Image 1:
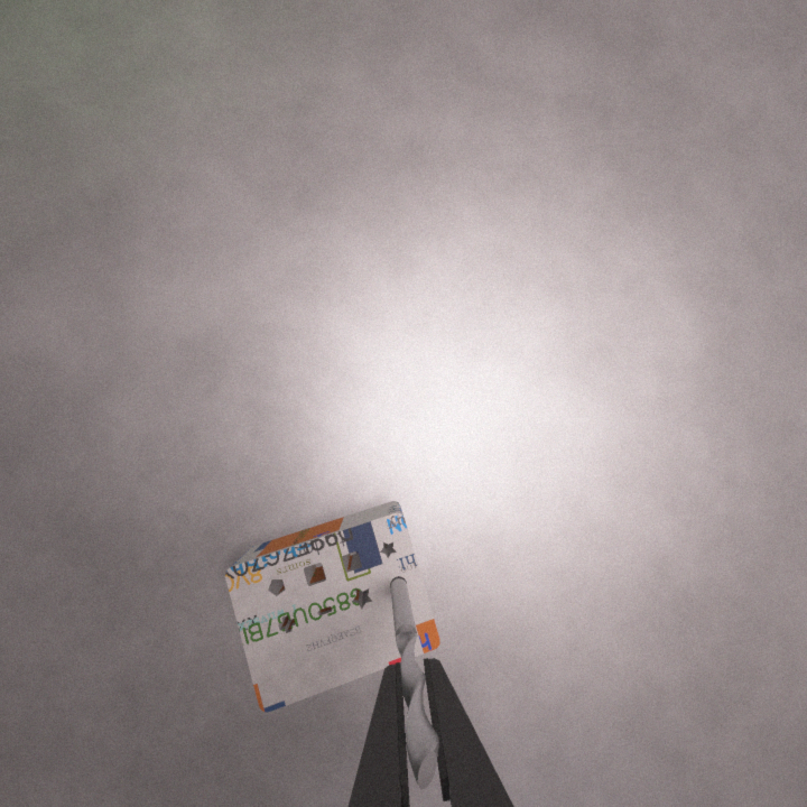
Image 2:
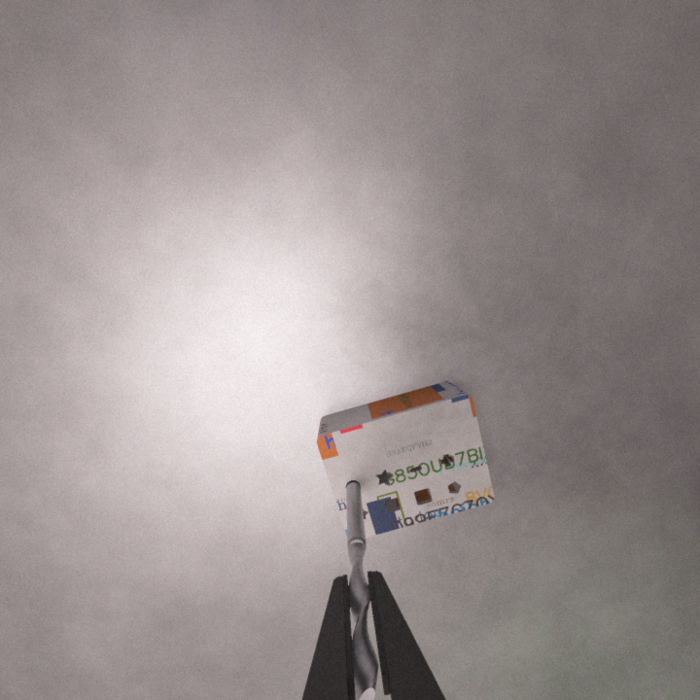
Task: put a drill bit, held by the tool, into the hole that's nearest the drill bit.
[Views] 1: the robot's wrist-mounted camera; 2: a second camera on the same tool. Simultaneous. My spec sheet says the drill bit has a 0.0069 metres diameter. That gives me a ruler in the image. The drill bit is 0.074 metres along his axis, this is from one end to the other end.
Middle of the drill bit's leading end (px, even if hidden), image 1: [398, 586]
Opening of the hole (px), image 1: [398, 585]
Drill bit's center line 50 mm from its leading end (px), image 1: [412, 675]
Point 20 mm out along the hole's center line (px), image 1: [402, 611]
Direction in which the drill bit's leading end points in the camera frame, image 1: [-0.09, 0.08, 0.99]
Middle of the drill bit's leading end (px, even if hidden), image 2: [353, 488]
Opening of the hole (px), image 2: [353, 486]
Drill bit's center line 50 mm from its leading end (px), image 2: [359, 591]
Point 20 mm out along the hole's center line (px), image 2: [355, 517]
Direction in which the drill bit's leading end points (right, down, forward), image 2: [-0.03, -0.15, 0.99]
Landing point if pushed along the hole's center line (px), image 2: [353, 486]
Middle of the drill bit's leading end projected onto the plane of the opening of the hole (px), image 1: [398, 585]

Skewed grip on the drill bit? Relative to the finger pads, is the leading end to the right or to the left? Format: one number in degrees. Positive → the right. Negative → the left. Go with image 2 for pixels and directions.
2.4

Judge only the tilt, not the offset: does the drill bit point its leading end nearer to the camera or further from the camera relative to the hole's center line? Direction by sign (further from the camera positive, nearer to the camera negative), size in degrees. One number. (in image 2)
0.2
